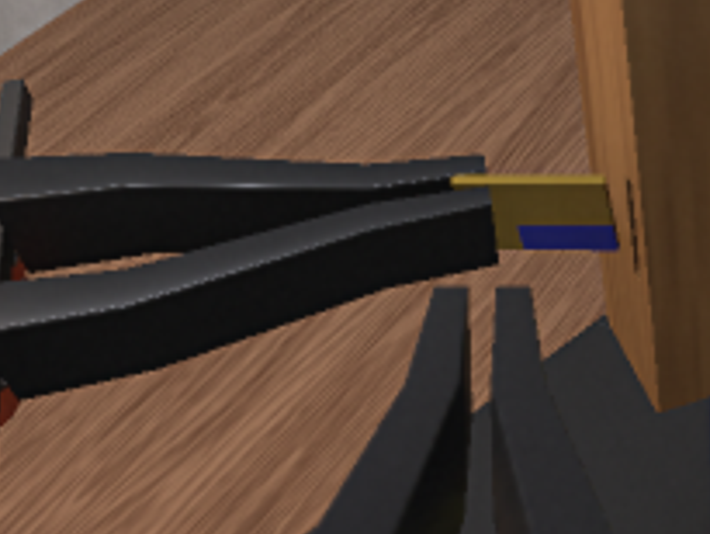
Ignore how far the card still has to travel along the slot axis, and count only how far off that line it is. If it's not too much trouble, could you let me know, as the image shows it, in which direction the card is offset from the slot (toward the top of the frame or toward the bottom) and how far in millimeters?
Toward the top of the frame, 4 mm

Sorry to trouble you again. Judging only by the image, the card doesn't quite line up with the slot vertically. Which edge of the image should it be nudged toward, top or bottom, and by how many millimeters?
Bottom, 4 mm

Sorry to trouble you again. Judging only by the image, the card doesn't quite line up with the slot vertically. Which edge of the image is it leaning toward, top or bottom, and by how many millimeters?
Top, 4 mm

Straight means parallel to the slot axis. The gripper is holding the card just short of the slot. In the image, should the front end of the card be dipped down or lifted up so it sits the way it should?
up

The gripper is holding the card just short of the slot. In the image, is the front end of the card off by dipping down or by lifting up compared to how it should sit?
down

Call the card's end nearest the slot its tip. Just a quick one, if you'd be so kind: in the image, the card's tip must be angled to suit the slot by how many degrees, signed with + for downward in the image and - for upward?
-16°

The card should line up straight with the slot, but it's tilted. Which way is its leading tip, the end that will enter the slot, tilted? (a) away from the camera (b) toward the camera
b

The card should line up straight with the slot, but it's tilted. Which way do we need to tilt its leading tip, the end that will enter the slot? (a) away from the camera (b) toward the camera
a
